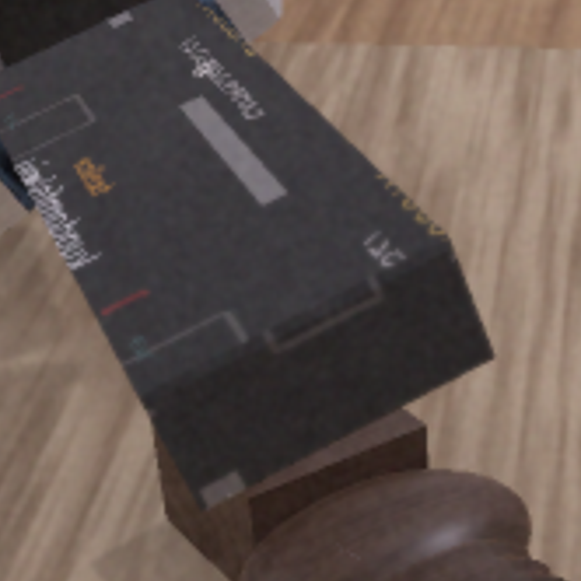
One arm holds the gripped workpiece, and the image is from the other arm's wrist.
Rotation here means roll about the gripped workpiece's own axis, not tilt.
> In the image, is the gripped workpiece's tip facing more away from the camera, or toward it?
toward
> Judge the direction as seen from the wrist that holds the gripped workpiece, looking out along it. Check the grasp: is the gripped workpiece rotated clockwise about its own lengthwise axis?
no
